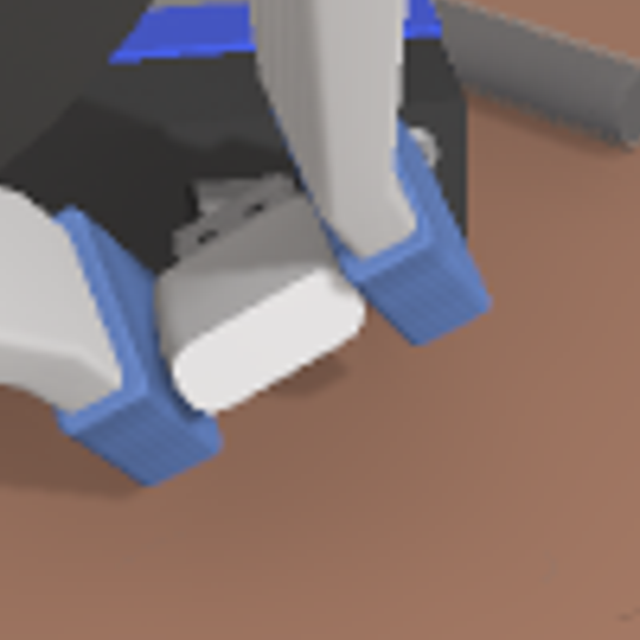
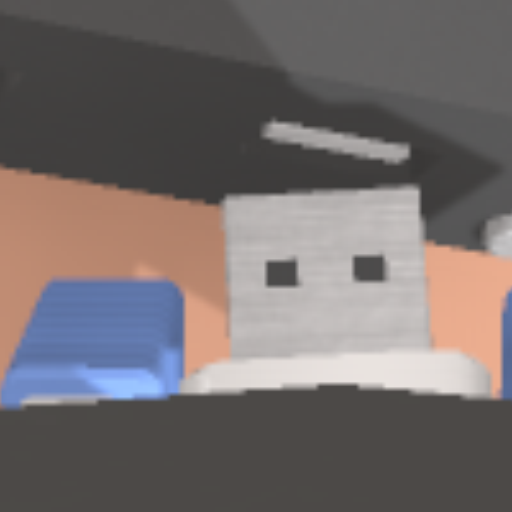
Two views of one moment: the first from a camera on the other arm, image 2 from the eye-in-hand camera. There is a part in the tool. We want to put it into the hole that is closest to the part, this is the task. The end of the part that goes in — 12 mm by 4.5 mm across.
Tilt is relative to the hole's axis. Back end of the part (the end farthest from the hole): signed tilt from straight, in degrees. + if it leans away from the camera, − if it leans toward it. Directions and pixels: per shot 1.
-7.1°

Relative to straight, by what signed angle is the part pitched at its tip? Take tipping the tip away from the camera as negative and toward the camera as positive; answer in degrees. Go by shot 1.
-7.1°

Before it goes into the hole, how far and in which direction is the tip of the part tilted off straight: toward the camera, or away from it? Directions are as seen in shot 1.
7.1° away from the camera

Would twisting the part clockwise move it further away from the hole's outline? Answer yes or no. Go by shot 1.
No

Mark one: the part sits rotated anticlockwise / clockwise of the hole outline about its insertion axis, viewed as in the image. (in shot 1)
anticlockwise

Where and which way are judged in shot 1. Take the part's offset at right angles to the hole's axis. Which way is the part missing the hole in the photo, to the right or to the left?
It's missing it to the left.
